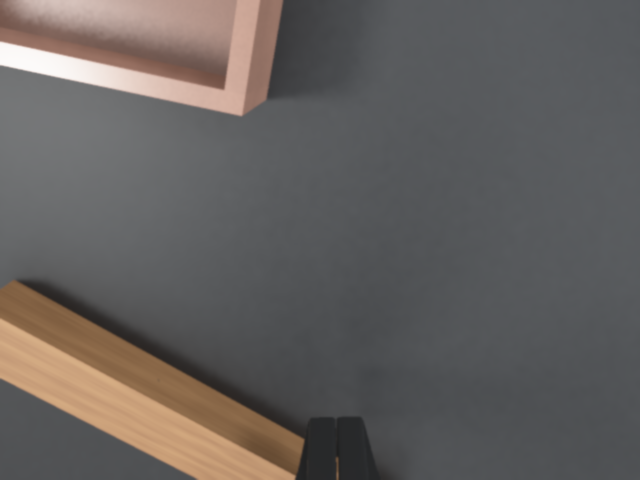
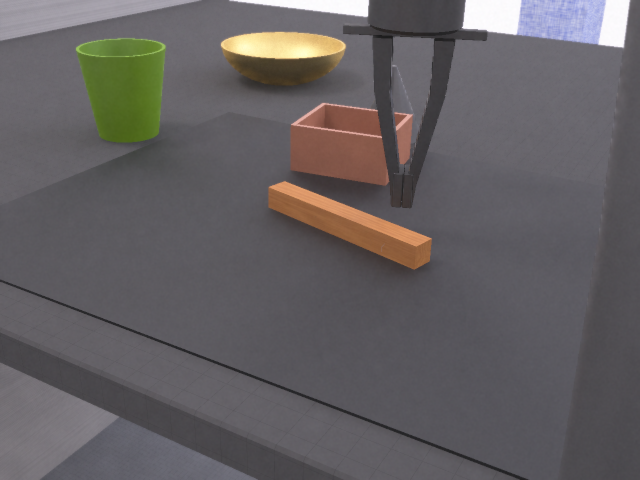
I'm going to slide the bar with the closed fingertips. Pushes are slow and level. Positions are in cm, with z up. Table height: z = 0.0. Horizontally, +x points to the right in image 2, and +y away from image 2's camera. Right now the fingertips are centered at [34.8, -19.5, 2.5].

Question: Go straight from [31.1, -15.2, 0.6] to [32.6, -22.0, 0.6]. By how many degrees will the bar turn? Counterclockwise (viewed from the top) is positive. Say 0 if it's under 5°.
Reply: -11
